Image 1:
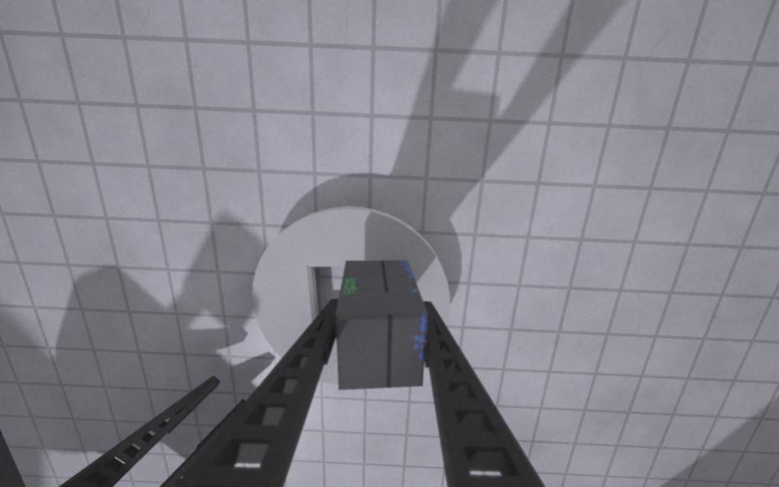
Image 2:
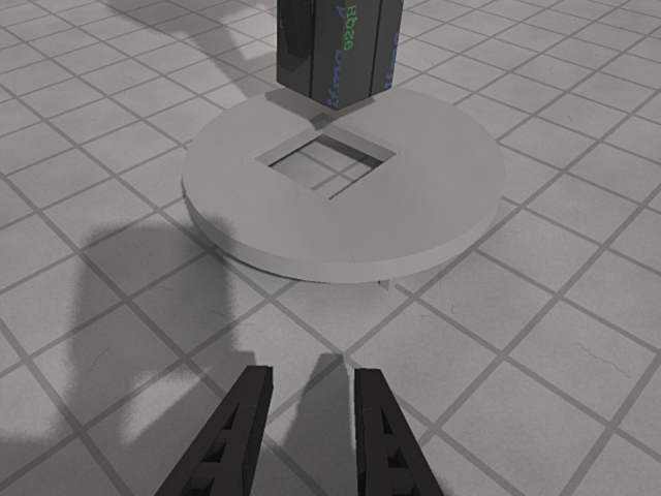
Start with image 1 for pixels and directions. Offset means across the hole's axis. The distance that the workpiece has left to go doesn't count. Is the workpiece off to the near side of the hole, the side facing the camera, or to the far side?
near
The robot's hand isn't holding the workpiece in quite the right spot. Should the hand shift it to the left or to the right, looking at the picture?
It should shift it to the left.
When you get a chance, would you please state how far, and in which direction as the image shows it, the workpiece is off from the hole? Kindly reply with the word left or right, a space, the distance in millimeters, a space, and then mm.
right 14 mm
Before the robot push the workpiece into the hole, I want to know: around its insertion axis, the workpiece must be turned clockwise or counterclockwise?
Counterclockwise
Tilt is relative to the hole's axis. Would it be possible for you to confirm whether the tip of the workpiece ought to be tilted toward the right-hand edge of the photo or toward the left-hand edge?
It ought to be tilted toward the right-hand edge.
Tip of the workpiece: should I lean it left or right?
Right.
